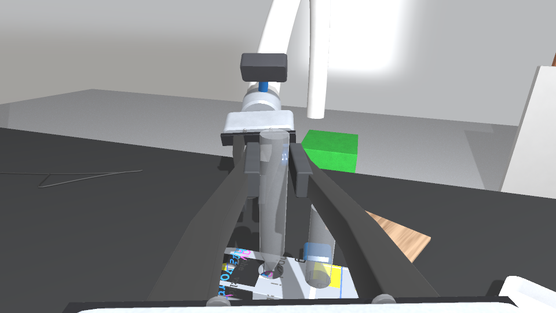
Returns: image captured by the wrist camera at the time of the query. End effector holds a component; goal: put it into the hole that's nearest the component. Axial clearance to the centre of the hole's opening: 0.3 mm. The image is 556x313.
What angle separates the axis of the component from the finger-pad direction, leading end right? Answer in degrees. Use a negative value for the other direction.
1
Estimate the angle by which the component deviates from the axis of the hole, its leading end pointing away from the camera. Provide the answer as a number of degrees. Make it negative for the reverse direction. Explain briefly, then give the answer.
If it were straight, the component would be seen about 50° from end-on
It's seen about 46° from end-on
Its upper end leans 50 - 46 = 4° toward the camera, so its leading end points away from the camera
Answer: 4
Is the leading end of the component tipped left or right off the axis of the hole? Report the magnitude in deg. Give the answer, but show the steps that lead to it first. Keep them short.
Leading end at (271, 267)
50 mm back along its center line: (272, 205)
If it were straight, that would be at (274, 202)
The difference has a component of 0.9 px left
At about 1.62 px/mm, that's 0.9 / 1.62 = 0.6 mm
Its upper end leans asin(0.6 / 50) = 1° that way, so its leading end points right
Answer: 1° right
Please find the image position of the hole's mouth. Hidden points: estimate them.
(270, 270)
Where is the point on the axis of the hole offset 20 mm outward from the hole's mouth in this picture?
(271, 245)
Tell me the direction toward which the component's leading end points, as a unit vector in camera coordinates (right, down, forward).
[-0.03, 0.91, 0.42]
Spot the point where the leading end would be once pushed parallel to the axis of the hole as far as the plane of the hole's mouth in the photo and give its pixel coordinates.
(271, 268)
